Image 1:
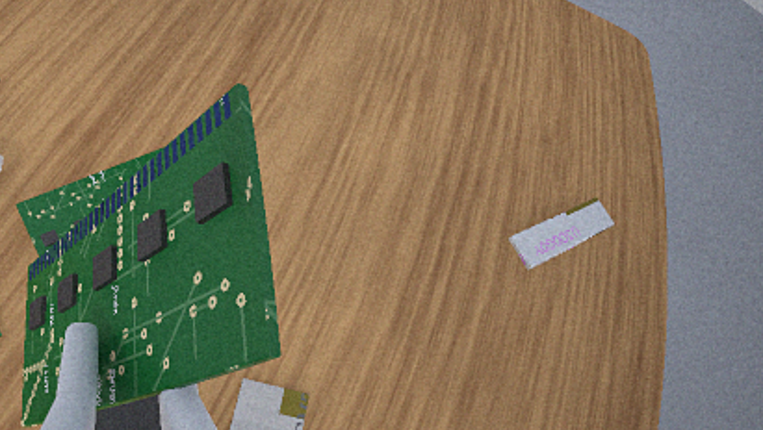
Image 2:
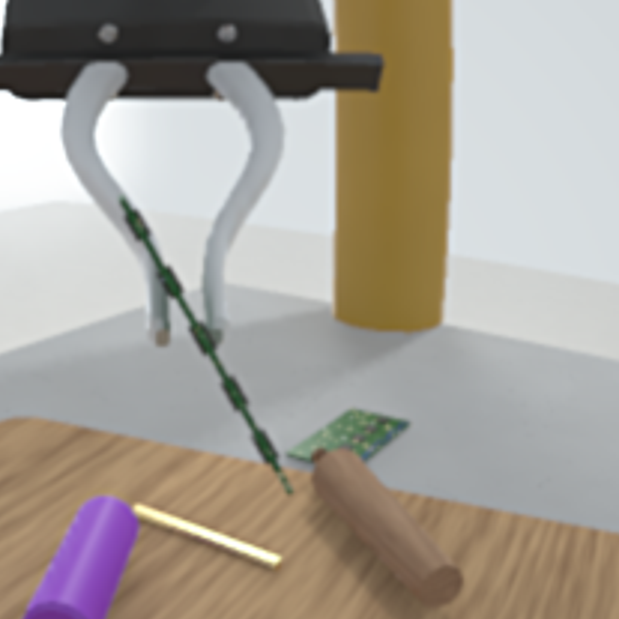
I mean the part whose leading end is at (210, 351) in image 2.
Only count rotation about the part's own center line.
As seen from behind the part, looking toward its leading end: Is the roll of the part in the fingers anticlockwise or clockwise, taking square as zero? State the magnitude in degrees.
clockwise, 29°
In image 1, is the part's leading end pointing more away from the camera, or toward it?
away
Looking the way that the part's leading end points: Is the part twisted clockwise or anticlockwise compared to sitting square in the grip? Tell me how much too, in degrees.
clockwise, 29°
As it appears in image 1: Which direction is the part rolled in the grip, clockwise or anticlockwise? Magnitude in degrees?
clockwise, 29°
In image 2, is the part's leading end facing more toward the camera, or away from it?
toward
